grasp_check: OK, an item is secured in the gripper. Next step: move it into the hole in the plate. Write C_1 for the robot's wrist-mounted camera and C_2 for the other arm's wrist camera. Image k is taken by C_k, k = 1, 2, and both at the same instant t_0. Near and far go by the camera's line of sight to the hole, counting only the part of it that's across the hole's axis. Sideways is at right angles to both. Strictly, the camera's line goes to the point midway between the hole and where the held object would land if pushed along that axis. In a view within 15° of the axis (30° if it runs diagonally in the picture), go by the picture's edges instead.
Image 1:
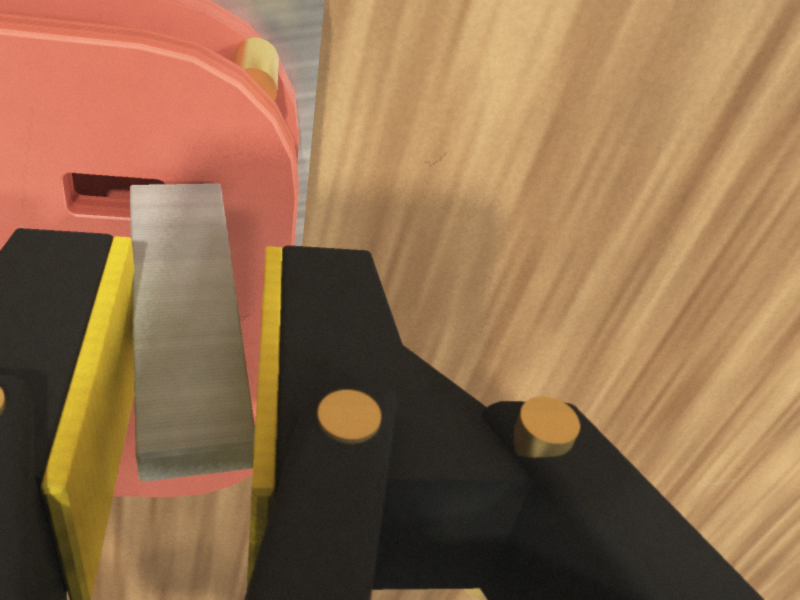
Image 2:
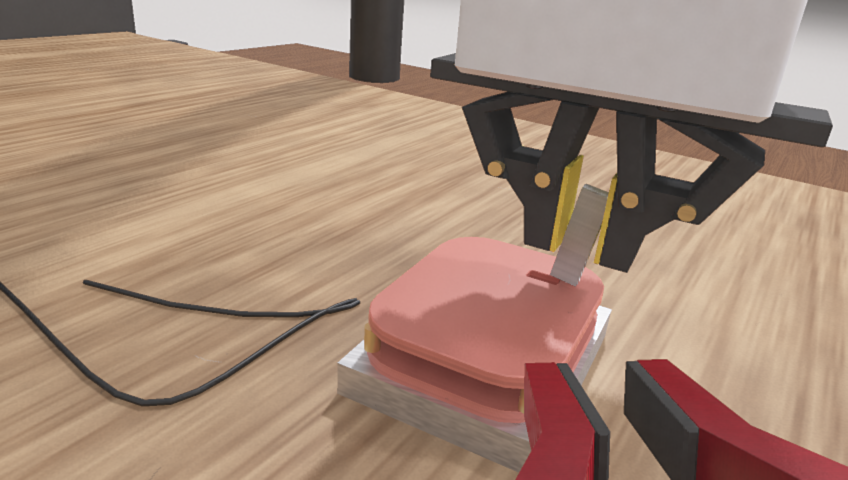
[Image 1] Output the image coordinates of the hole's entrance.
[115, 198]
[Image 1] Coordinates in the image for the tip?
[176, 196]
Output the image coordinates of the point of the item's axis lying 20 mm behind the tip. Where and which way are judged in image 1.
[187, 334]
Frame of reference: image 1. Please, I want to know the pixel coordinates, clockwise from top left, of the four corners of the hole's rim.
[61, 173], [165, 181], [167, 221], [67, 214]
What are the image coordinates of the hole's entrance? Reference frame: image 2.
[543, 277]
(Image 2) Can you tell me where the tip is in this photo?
[564, 278]
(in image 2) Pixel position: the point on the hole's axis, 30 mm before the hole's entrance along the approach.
[558, 193]
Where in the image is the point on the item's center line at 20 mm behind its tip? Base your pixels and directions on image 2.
[583, 228]
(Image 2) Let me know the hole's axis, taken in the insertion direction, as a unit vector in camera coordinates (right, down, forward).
[-0.07, 0.90, 0.43]
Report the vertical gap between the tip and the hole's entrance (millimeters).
1.0
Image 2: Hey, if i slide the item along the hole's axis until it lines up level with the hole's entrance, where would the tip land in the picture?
[563, 281]
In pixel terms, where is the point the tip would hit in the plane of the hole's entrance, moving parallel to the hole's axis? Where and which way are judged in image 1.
[177, 191]
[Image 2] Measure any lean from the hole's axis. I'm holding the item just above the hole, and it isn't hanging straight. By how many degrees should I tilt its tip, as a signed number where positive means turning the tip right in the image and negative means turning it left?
8°
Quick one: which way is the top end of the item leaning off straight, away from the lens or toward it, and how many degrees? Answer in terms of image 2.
Toward the lens, 6°
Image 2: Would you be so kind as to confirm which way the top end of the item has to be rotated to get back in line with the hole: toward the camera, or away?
Away
